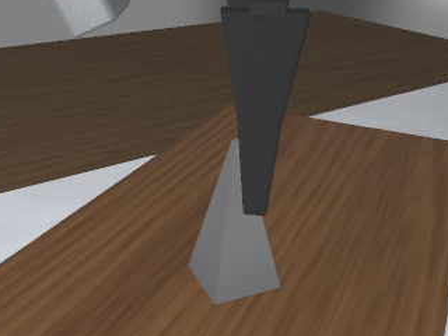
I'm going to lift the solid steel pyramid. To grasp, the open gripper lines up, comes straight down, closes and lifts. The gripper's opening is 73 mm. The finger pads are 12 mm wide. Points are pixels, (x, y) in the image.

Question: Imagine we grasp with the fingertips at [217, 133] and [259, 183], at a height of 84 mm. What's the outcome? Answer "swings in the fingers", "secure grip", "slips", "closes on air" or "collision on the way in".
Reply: secure grip
